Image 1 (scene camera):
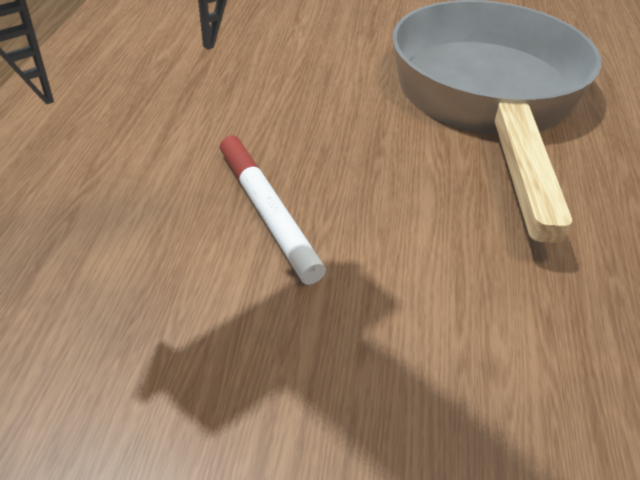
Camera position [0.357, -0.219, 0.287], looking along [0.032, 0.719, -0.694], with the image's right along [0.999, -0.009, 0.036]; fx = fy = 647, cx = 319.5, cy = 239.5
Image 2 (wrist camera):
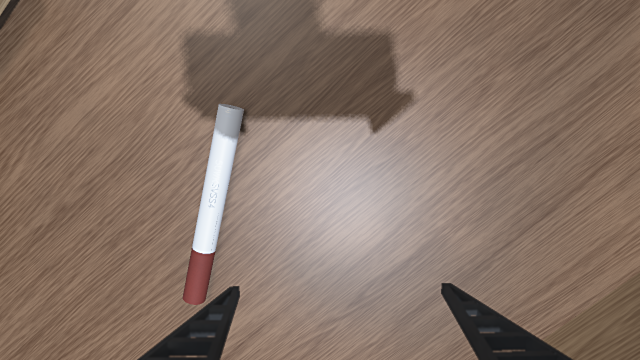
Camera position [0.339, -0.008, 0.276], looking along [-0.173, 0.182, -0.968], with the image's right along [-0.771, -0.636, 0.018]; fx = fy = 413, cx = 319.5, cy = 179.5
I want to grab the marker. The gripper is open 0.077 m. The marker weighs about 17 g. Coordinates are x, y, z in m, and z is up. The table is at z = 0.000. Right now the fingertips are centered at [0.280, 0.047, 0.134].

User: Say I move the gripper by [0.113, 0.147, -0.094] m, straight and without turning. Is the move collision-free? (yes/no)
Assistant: yes

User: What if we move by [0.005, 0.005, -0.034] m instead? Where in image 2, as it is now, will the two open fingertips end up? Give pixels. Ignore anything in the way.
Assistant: [236, 254] and [403, 252]

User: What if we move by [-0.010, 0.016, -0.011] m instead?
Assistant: [239, 317] and [423, 314]

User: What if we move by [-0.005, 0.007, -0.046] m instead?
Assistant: [255, 260] and [410, 257]

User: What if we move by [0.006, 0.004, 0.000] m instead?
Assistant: [221, 290] and [423, 287]
